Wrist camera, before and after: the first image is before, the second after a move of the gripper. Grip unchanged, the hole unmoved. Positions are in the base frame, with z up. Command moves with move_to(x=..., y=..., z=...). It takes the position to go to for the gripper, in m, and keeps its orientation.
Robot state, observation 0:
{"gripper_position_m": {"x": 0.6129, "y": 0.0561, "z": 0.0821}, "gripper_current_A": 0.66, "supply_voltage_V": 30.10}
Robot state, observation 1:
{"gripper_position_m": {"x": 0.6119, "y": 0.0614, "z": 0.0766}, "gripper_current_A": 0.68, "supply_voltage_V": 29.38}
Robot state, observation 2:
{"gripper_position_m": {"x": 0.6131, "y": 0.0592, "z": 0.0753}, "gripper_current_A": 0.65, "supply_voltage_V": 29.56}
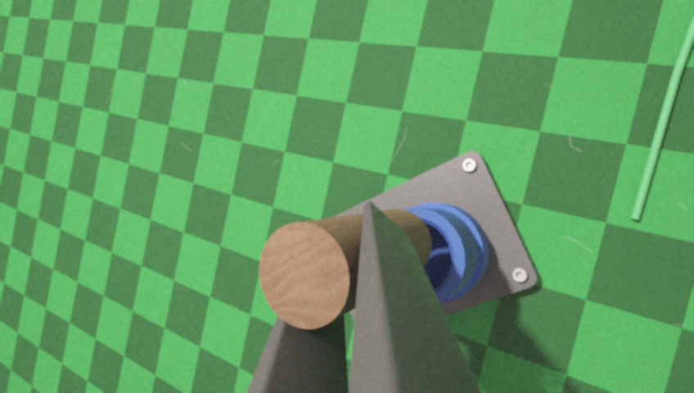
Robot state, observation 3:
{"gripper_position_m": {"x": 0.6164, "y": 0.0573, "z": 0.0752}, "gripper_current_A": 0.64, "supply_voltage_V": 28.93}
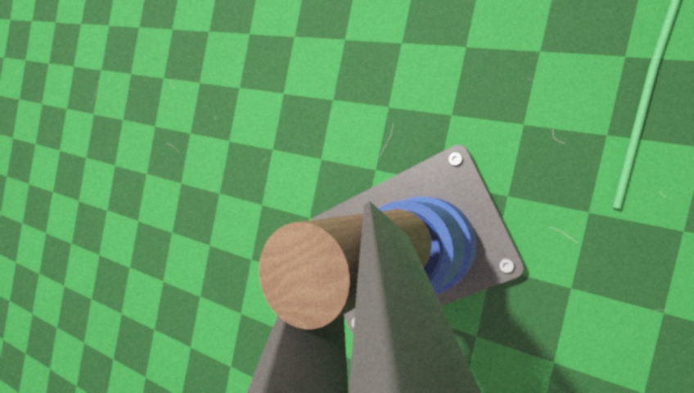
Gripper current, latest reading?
0.64 A
